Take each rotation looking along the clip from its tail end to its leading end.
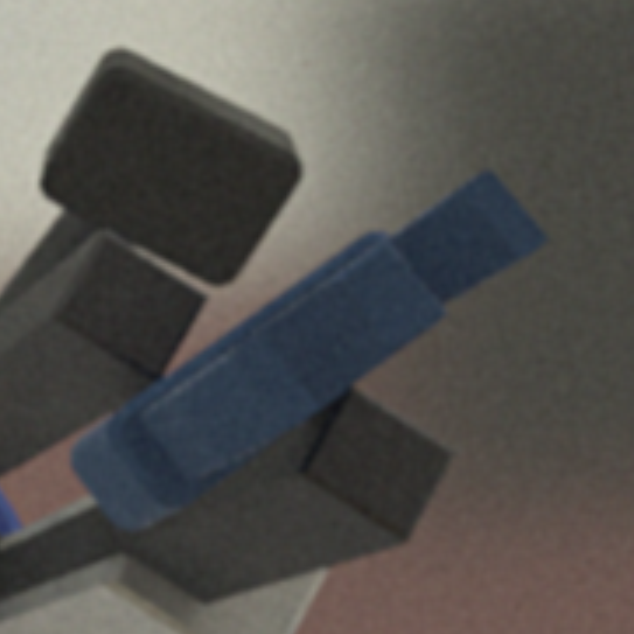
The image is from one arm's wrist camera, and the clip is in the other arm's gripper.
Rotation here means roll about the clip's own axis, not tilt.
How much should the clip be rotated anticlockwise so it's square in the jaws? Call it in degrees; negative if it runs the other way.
-22
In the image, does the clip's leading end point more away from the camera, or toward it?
Toward
